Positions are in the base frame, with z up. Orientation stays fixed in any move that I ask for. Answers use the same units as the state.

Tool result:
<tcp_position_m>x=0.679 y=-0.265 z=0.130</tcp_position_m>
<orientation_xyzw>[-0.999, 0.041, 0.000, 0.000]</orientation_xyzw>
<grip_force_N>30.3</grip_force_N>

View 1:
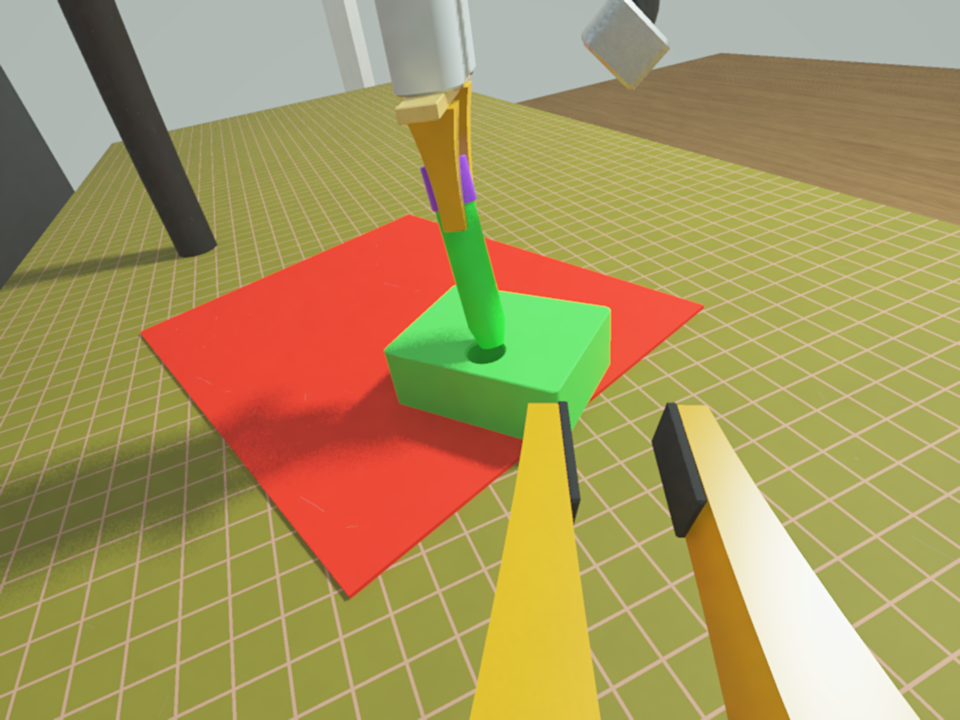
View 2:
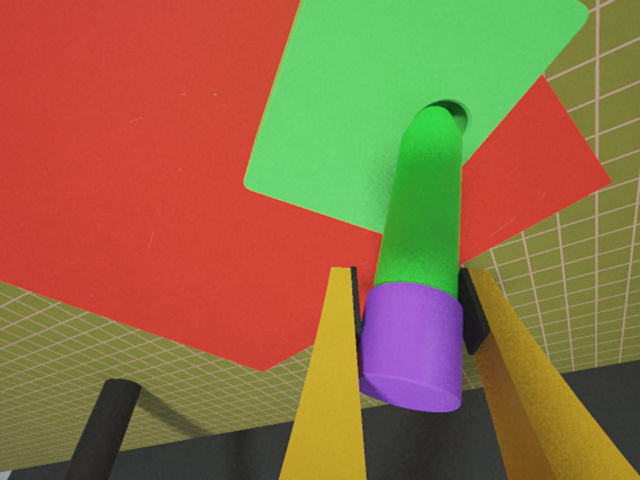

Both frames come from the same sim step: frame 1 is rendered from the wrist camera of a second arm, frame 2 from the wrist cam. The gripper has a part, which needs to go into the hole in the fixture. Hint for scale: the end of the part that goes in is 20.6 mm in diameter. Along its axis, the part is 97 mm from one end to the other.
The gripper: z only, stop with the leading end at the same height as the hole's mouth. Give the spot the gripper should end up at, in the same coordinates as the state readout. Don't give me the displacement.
x=0.679 y=-0.265 z=0.128
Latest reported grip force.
30.3 N
